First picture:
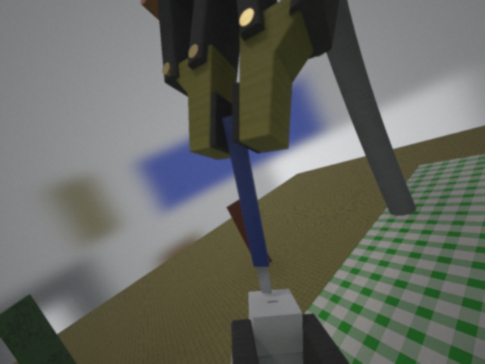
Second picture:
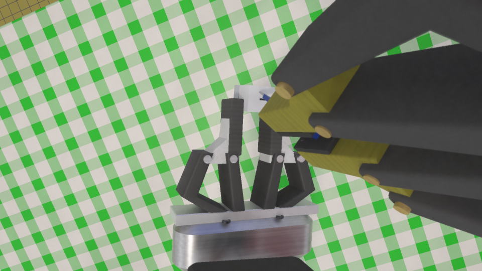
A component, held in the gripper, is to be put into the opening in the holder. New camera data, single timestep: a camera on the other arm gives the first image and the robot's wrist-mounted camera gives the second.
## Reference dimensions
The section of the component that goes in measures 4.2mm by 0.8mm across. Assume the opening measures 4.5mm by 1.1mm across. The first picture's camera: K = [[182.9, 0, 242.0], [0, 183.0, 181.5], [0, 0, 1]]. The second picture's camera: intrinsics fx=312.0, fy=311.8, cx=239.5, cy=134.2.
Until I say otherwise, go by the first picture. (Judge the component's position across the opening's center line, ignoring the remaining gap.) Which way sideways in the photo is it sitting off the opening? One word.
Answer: left
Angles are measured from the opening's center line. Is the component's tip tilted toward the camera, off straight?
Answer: No.
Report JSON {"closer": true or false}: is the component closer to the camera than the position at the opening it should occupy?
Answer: {"closer": false}
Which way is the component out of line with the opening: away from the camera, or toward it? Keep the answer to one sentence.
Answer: It is out of line away from the camera.
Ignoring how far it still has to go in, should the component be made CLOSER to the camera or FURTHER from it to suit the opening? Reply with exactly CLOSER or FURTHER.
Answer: CLOSER
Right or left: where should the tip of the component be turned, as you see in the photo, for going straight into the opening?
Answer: left
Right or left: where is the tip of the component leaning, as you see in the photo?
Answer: right
